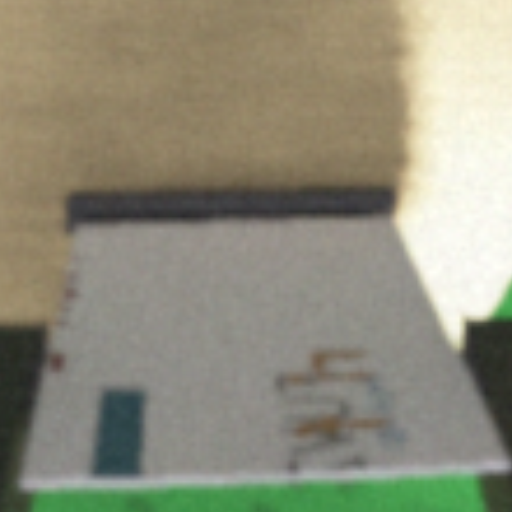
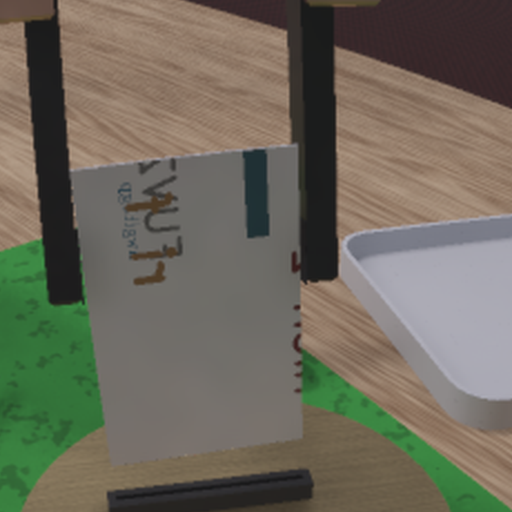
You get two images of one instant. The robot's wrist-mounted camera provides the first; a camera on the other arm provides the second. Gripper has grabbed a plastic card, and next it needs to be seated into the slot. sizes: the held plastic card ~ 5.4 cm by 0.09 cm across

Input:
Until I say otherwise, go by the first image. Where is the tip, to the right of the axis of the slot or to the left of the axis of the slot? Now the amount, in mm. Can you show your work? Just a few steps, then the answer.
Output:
Tip at [237, 223], slot at [231, 216]
Gap along the axis ≈ 15.6 mm
Pushed straight in, it lands at [237, 201]
Its miss has a component of 6.8 px to the right
Scale that way ≈ 5.55 px/mm
Offset = 6.8 / 5.55 = 1.2 mm
Answer: 1.2 mm right

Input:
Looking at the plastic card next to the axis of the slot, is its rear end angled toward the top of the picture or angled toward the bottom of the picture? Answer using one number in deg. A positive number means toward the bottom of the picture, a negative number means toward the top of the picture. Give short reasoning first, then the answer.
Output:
Tip at [237, 223]
50 mm back along its center line: [251, 345]
If it were straight, that would be at [234, 318]
The difference has a component of 26.7 px toward the bottom of the picture
At about 7.08 px/mm, that's 26.7 / 7.08 = 3.8 mm
Its rear end leans asin(3.8 / 50) = 4° that way, so its tip points toward the top of the picture
Answer: 4

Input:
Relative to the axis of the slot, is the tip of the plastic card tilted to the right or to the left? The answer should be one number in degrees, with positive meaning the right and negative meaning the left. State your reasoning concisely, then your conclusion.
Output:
Tip at [237, 223]
50 mm back along its center line: [251, 345]
If it were straight, that would be at [234, 318]
The difference has a component of 16.8 px to the right
At about 7.52 px/mm, that's 16.8 / 7.52 = 2.2 mm
Its rear end leans asin(2.2 / 50) = 3° that way, so its tip points to the left
Answer: -3

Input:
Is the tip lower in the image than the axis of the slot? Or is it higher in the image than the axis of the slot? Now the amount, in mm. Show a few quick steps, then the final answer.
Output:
Tip at [237, 223], slot at [231, 216]
Gap along the axis ≈ 15.6 mm
Pushed straight in, it lands at [237, 201]
Its miss has a component of 14.4 px toward the top of the picture
Scale that way ≈ 5.39 px/mm
Offset = 14.4 / 5.39 = 2.7 mm
Answer: 2.7 mm higher
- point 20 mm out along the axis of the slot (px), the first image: [229, 245]
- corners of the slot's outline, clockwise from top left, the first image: [85, 214], [377, 209], [377, 217], [85, 222]
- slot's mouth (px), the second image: [210, 486]
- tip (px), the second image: [207, 452]
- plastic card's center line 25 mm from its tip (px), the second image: [201, 376]
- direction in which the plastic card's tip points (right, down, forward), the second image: [0.05, 0.82, 0.57]
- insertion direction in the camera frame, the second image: [0.00, 0.78, 0.63]
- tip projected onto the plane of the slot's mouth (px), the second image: [207, 493]

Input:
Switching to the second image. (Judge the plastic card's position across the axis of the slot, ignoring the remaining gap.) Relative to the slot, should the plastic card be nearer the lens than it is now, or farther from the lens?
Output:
Farther

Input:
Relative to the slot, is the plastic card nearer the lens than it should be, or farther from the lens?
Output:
Nearer
